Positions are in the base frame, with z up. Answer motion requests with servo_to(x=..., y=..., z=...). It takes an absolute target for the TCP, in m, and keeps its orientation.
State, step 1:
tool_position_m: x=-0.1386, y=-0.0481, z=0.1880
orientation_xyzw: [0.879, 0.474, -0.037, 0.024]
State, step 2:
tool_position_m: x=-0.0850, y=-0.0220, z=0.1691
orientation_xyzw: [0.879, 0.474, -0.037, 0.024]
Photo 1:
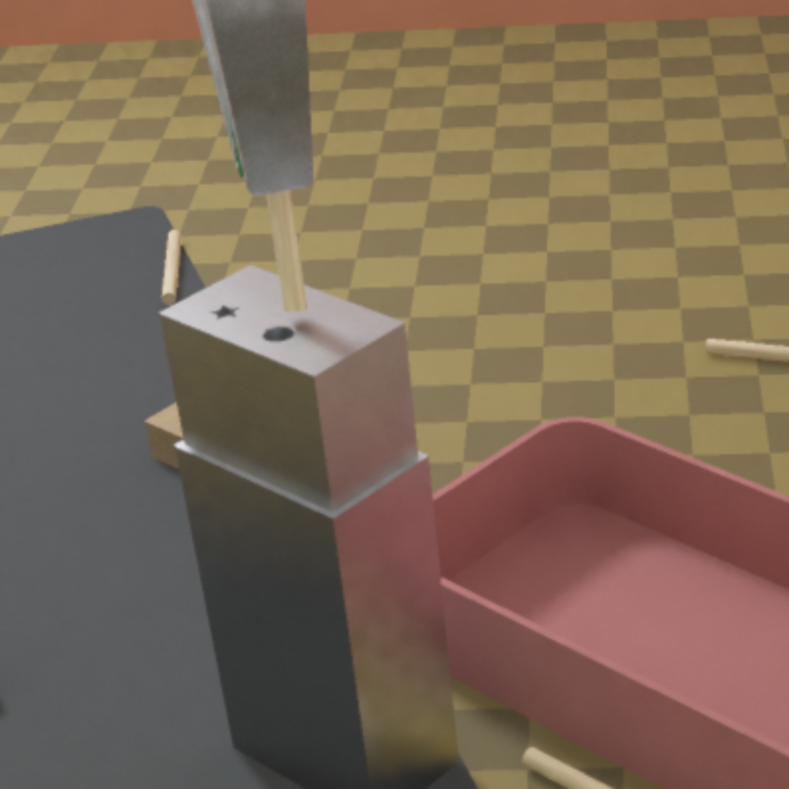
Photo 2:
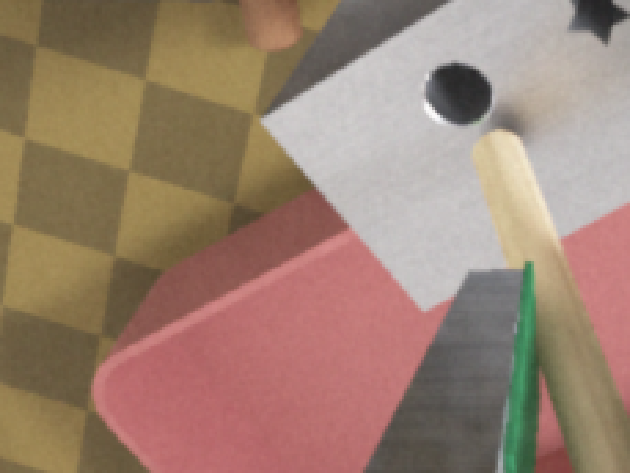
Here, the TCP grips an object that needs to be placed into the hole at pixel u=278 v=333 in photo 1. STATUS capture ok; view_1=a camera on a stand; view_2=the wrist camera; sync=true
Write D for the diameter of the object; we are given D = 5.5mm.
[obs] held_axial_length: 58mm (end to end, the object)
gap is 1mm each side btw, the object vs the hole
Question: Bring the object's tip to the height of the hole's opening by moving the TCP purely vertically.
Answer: servo_to(x=-0.0850, y=-0.0220, z=0.1663)
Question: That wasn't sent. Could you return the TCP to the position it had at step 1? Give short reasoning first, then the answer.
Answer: Now at x=-0.0850, y=-0.0220, z=0.1691
Move by x=-0.0536, y=-0.0261, z=0.0189
x: -0.0850 - 0.0536 = -0.1386
y: -0.0220 - 0.0261 = -0.0481
z: 0.1691 + 0.0189 = 0.1880
=> servo_to(x=-0.1386, y=-0.0481, z=0.1880)
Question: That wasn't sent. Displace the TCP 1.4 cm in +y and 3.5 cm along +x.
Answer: servo_to(x=-0.0500, y=-0.0080, z=0.1691)
